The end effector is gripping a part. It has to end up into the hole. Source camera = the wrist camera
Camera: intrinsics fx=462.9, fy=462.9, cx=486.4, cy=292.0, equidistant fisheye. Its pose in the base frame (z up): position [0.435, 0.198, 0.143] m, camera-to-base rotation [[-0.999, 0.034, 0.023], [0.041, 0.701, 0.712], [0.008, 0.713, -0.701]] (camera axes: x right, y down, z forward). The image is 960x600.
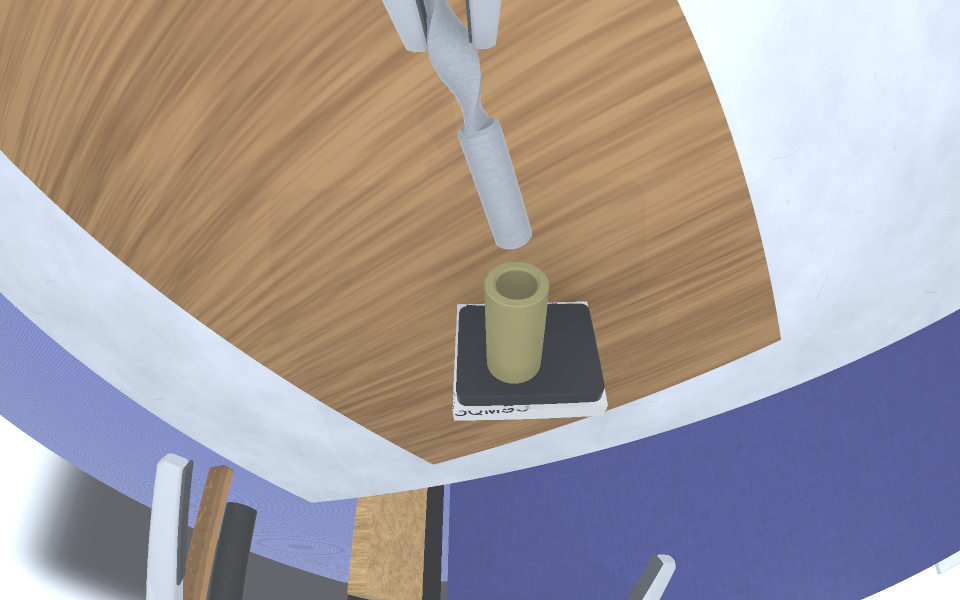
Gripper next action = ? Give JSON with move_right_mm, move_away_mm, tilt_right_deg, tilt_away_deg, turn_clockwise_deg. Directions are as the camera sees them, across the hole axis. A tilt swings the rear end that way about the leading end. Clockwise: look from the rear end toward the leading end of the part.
{"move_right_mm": 1.1, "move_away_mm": -1.1, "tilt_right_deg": 15, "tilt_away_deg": -1, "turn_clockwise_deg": 0}
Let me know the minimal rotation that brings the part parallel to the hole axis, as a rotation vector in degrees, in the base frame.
[-2, 0, -15]
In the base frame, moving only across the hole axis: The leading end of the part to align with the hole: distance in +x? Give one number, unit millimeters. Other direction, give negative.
-1.0
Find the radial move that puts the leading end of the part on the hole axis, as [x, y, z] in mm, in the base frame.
[-1.0, 0.0, 1.2]
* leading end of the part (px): [514, 239]
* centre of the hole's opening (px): [516, 282]
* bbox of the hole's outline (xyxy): [496, 268, 537, 297]
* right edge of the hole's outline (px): [537, 283]
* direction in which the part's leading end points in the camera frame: [0.28, 0.70, 0.66]
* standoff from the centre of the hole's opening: 16.6 mm
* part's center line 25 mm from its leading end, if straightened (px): [516, 166]
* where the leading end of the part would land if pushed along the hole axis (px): [513, 280]
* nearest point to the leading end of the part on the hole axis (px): [518, 242]
